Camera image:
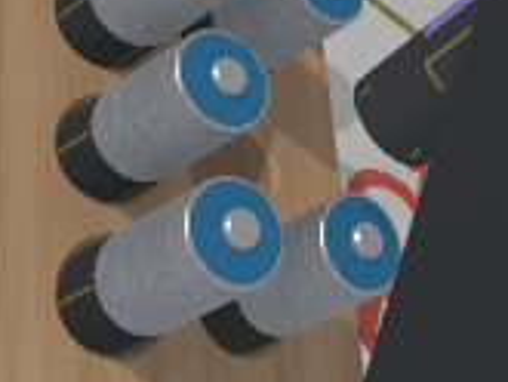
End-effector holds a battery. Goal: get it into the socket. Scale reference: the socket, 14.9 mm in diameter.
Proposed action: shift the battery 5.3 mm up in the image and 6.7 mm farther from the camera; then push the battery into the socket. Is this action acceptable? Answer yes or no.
No. Swing the battery's rear end 8° down in the image and 10° closer to the camera, pivoting on its tip. Then make that move, and slide it straight in.
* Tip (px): (391, 122)
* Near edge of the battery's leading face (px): (366, 136)
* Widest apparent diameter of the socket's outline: 98 px
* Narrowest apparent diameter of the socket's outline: 76 px
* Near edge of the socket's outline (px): (199, 185)
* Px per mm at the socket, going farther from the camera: 5.2
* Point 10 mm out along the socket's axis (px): (278, 142)
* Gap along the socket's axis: 35.5 mm
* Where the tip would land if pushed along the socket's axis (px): (221, 215)
